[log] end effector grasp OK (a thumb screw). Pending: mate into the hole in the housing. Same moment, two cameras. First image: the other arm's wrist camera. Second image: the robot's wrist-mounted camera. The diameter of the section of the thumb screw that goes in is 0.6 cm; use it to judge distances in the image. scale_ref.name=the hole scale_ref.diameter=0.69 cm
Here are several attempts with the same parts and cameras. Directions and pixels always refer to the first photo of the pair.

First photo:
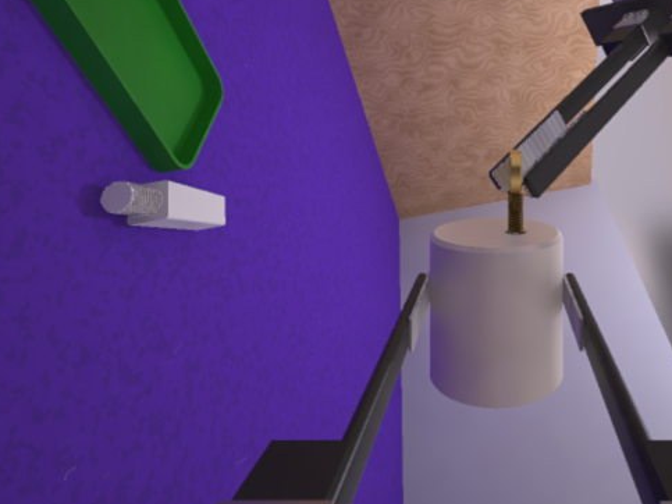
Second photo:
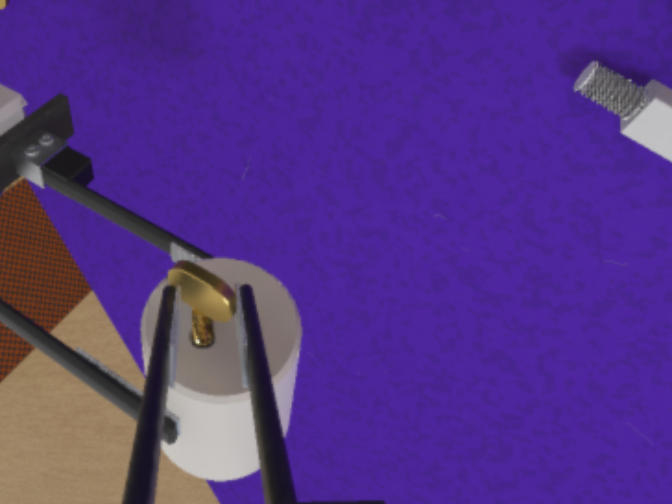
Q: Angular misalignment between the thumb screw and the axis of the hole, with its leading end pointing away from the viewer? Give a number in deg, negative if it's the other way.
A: 0
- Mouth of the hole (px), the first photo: [515, 231]
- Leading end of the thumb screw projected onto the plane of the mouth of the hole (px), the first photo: [515, 231]

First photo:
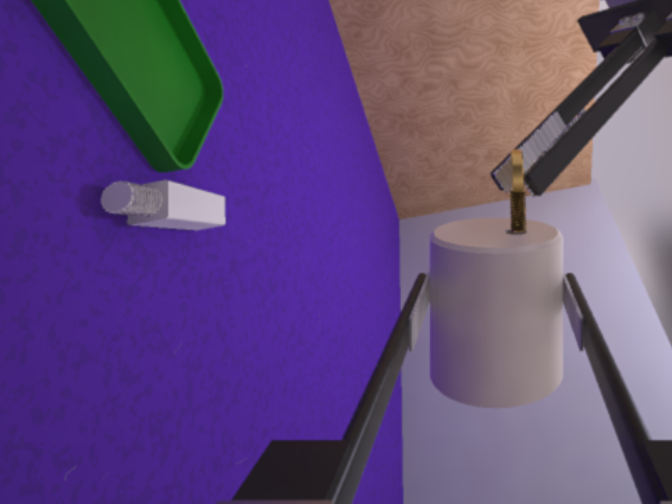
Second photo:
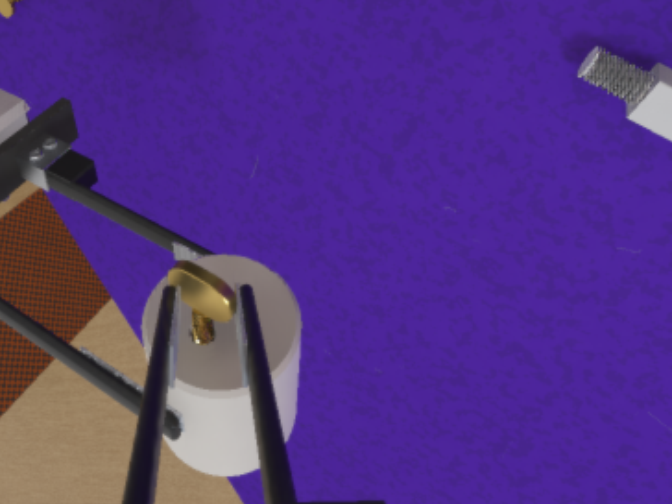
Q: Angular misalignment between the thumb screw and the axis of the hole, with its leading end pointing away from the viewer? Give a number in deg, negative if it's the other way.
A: -2
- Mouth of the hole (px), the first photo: [515, 231]
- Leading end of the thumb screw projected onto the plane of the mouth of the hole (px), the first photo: [518, 231]

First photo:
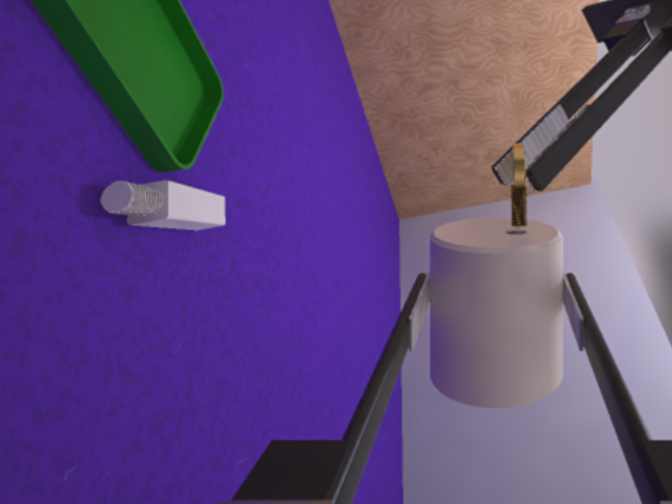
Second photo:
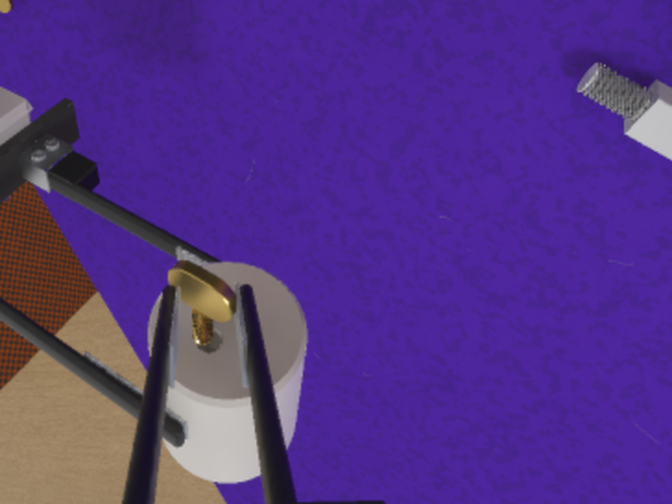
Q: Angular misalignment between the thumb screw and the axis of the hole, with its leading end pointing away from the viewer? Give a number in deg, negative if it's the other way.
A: 0
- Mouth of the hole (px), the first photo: [515, 231]
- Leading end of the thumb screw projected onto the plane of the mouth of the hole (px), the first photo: [519, 232]

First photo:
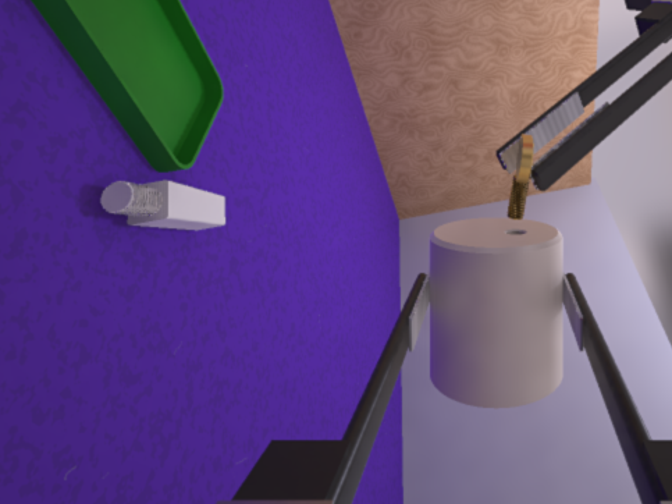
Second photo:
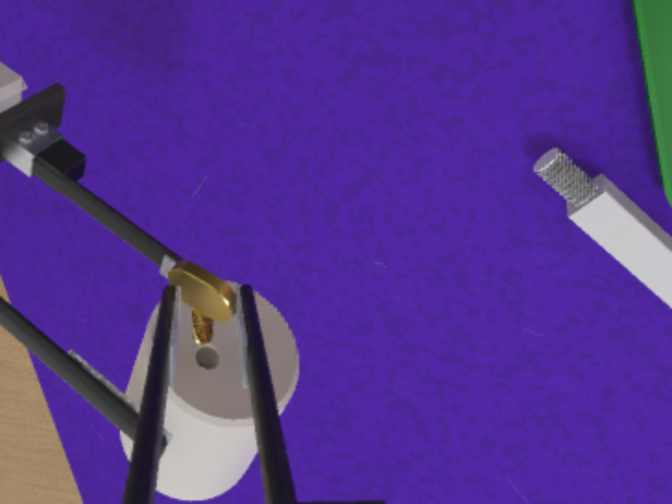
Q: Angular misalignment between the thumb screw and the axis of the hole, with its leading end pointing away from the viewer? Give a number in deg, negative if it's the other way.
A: 11
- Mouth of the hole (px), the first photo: [515, 231]
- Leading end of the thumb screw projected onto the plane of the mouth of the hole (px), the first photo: [515, 234]

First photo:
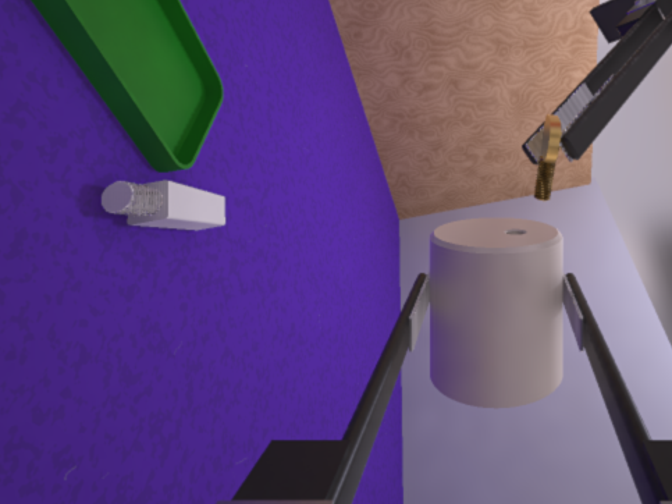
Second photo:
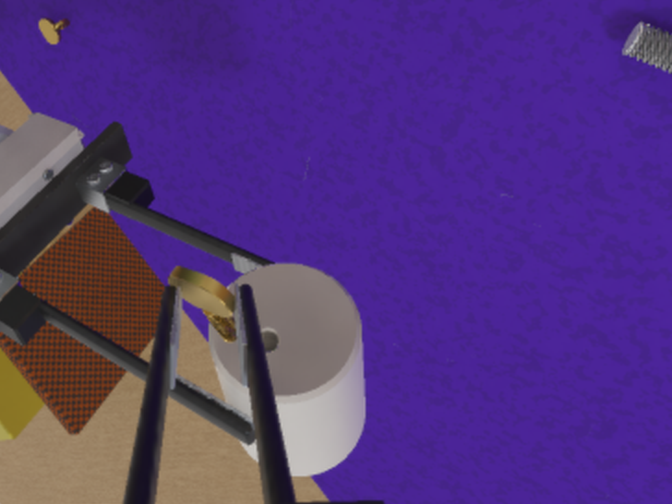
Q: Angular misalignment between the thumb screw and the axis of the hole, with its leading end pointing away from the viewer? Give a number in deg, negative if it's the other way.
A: 11
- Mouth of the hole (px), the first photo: [515, 231]
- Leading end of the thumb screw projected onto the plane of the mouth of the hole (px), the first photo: [541, 235]

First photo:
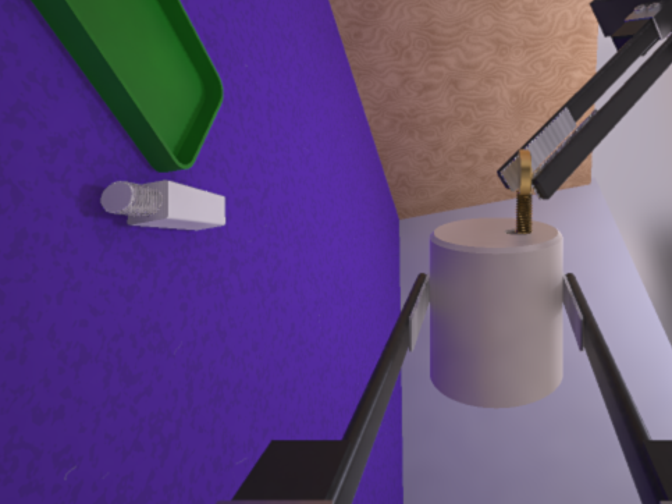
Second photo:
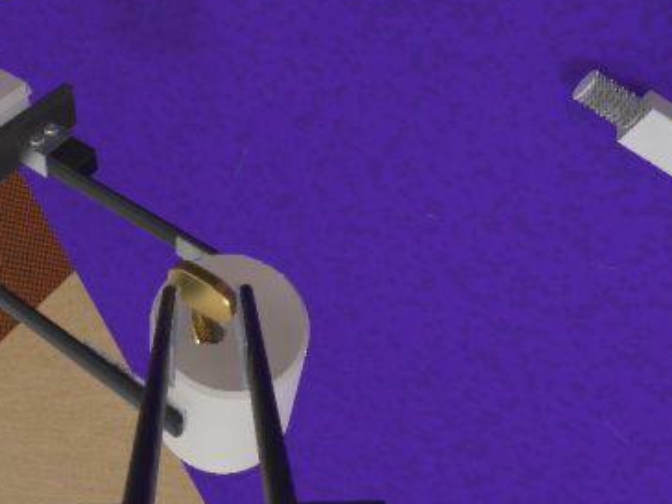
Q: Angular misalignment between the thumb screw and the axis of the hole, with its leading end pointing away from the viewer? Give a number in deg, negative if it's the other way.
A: 3
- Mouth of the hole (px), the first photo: [515, 231]
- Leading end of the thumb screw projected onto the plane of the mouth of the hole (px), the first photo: [523, 232]
